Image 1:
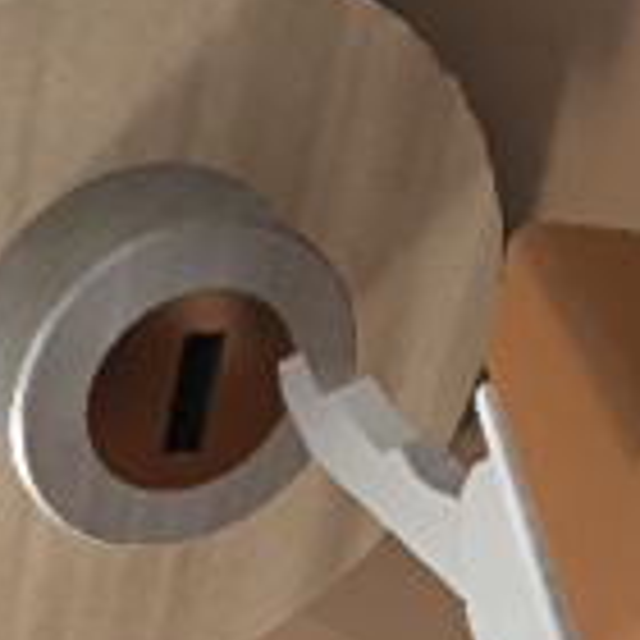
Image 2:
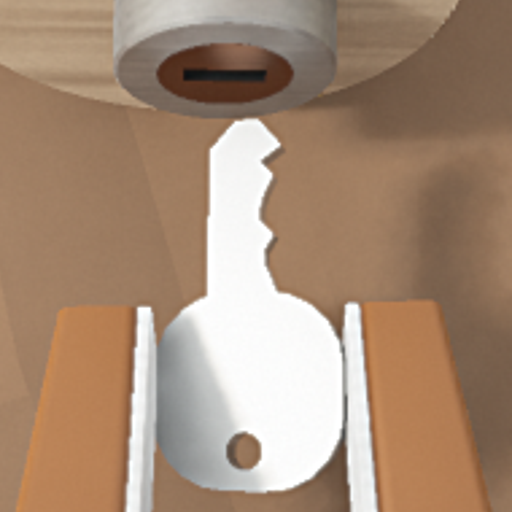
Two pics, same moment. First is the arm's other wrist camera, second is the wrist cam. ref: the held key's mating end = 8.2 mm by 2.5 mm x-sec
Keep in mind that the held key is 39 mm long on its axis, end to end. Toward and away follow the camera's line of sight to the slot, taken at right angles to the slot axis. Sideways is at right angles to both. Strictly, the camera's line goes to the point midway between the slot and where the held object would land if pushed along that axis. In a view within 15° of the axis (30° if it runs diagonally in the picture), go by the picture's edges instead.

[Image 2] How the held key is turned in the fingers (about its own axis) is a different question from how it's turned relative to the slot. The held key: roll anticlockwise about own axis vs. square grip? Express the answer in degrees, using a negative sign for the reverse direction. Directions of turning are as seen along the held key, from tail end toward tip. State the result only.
16
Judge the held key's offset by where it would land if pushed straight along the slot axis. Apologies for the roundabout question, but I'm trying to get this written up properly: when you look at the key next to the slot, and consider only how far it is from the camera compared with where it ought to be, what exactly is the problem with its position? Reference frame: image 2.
It's too far from the camera
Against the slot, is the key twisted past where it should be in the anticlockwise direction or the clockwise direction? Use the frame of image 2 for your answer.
anticlockwise
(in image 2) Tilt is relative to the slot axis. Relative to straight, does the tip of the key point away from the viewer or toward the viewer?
toward
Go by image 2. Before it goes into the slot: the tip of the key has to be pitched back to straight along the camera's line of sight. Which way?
Away from the lens
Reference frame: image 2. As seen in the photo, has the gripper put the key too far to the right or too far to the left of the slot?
It has put it too far to the right.
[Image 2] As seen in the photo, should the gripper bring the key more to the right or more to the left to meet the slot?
It should bring it more to the left.
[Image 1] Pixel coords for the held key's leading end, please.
[298, 371]
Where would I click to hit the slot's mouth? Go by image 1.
[193, 392]
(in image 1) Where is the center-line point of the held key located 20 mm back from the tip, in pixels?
[503, 552]
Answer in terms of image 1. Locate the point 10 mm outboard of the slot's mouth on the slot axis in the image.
[267, 478]
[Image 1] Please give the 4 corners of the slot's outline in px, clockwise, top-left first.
[185, 331], [226, 329], [200, 451], [160, 454]
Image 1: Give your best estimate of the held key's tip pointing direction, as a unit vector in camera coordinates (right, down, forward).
[-0.48, -0.45, 0.75]
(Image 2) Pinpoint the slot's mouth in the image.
[224, 75]
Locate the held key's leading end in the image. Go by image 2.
[249, 123]
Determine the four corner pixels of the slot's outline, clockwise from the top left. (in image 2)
[183, 68], [267, 69], [264, 81], [183, 80]
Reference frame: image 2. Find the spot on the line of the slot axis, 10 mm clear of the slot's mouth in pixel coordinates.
[224, 167]
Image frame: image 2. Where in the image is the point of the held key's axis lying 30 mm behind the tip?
[249, 402]
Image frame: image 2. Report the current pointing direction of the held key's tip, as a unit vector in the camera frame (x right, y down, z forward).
[0.01, -1.00, 0.10]
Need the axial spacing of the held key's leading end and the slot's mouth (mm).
3.2 mm
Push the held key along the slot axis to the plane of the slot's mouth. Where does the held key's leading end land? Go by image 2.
[249, 96]
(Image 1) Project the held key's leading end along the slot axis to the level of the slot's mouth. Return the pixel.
[274, 347]
